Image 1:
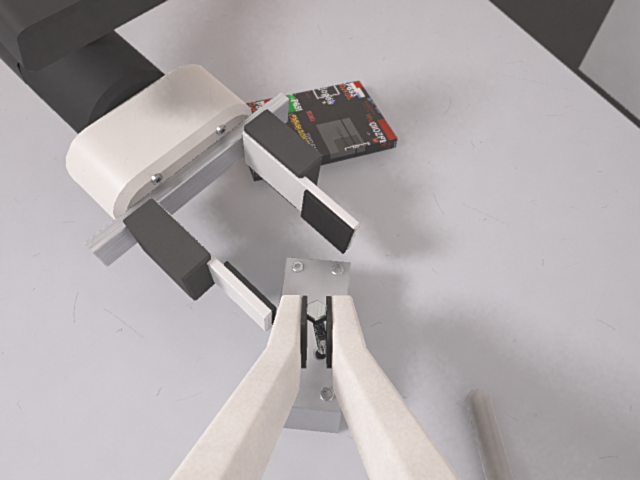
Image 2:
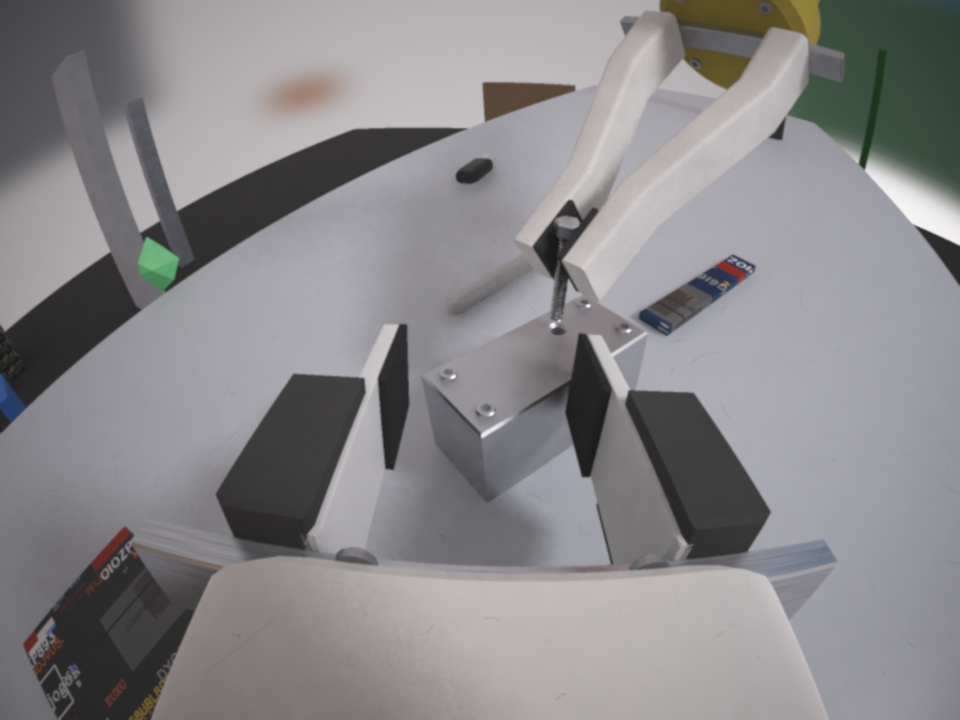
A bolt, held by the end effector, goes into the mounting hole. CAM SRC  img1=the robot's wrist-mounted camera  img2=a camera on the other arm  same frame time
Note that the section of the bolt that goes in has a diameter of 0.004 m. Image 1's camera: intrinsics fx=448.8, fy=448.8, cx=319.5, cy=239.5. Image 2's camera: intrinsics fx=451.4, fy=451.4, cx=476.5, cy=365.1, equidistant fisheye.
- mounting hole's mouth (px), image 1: [321, 353]
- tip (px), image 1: [323, 349]
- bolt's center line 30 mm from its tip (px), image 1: [316, 312]
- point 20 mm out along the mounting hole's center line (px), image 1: [321, 330]
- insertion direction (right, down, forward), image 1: [-0.01, 0.59, 0.81]
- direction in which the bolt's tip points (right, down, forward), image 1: [0.08, 0.58, 0.81]
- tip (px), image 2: [556, 318]
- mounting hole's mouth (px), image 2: [557, 328]
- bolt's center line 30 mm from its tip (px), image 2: [567, 227]
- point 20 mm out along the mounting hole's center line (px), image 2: [560, 270]
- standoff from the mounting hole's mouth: 3.5 mm
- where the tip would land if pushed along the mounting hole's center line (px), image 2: [555, 327]
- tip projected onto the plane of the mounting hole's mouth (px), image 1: [323, 352]

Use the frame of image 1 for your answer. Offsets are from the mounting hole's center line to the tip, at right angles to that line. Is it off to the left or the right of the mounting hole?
right

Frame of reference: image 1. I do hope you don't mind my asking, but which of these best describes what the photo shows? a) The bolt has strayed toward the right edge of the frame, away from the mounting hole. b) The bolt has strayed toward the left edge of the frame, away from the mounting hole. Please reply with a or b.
a

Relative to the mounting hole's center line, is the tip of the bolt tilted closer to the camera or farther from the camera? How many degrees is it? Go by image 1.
0°

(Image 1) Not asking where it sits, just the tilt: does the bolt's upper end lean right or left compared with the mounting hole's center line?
left

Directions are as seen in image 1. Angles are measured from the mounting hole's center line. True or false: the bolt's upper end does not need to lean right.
false

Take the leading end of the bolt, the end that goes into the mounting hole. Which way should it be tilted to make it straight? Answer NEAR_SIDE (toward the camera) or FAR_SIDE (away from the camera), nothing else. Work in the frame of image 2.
NEAR_SIDE

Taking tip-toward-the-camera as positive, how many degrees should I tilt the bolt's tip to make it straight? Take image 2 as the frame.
3 degrees
